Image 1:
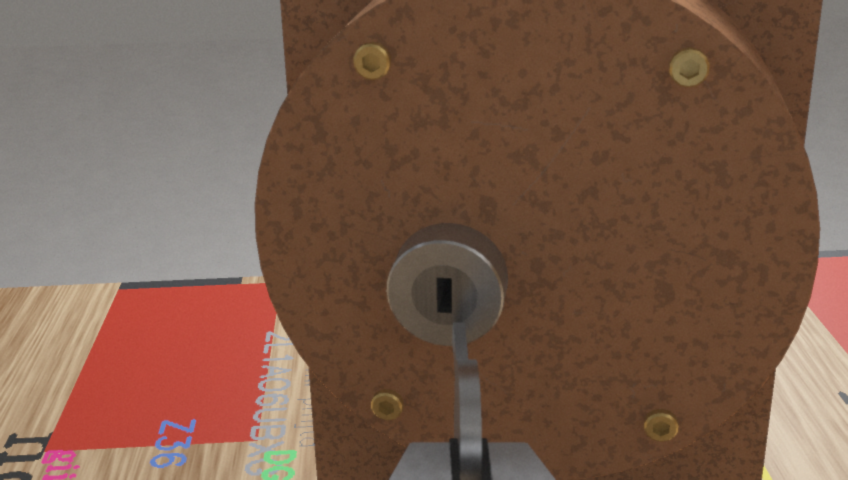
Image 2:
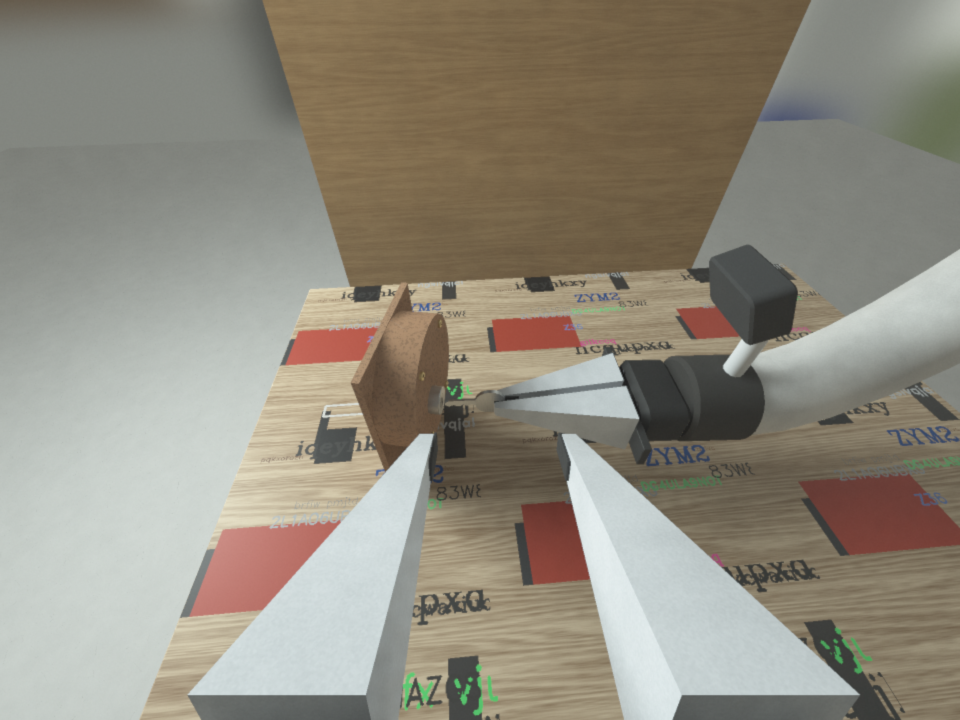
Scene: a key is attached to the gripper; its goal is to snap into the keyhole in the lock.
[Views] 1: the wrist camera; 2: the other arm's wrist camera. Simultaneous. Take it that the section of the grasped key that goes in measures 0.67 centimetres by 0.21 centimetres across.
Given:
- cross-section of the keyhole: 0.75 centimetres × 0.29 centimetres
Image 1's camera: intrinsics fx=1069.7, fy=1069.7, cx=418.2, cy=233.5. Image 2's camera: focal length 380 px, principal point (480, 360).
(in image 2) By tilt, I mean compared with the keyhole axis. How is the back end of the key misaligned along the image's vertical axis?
Tilted up
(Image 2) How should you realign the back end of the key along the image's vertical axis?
Tilt it down
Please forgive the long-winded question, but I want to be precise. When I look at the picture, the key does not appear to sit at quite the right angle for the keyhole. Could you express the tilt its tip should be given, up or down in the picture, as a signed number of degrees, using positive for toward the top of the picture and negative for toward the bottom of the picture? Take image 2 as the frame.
+8.8°
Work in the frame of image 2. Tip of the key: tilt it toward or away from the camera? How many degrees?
Away, 5.3°
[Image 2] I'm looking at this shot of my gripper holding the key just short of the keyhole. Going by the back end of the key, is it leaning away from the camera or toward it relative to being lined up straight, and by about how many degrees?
Away from the camera, 5.3°
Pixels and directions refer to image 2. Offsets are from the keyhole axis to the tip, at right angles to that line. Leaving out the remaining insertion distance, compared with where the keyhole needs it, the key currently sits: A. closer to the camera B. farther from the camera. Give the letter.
B
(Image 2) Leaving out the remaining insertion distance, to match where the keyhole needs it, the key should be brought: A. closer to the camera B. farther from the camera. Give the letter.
A
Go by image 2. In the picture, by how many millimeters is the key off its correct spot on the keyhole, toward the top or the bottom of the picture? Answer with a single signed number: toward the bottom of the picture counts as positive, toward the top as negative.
+1.8 mm
